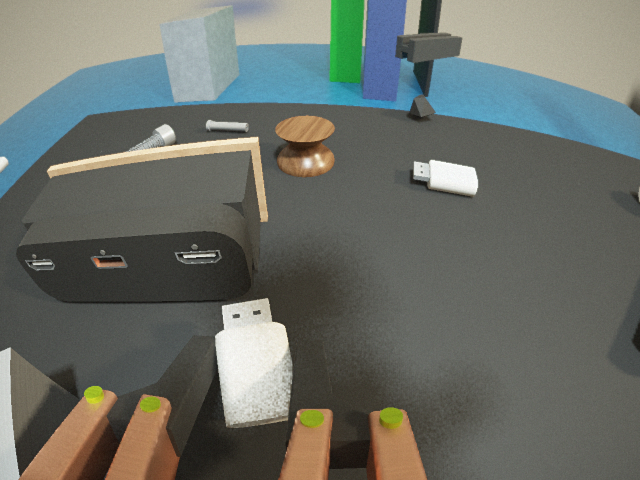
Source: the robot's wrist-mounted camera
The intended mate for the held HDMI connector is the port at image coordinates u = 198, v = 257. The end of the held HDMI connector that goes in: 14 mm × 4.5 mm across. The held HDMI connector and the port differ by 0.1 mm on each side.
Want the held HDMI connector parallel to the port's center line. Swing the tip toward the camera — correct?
no

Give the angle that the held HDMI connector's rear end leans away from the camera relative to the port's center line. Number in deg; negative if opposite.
5

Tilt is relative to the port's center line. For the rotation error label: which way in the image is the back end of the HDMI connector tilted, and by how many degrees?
Right, 10°

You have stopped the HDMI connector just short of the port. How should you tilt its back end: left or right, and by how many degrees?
Left, 10°

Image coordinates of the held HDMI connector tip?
(245, 304)

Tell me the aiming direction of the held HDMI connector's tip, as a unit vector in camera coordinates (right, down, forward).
[-0.23, -0.78, 0.58]

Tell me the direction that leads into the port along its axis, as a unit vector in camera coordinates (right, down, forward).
[-0.09, -0.71, 0.70]

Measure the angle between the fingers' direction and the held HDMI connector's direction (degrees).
40 deg

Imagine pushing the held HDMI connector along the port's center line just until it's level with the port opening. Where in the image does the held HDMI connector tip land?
(248, 263)

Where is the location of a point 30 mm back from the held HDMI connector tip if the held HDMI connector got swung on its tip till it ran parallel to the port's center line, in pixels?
(242, 400)
